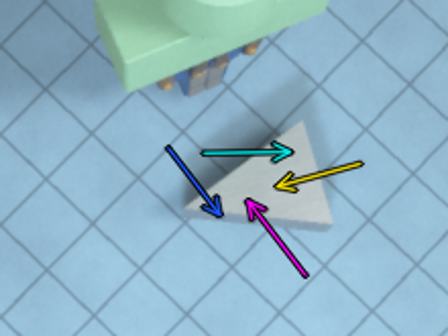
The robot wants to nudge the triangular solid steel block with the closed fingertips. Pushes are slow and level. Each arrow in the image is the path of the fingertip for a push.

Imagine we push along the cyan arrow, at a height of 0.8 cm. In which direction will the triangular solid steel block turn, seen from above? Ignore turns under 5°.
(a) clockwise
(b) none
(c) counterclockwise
a
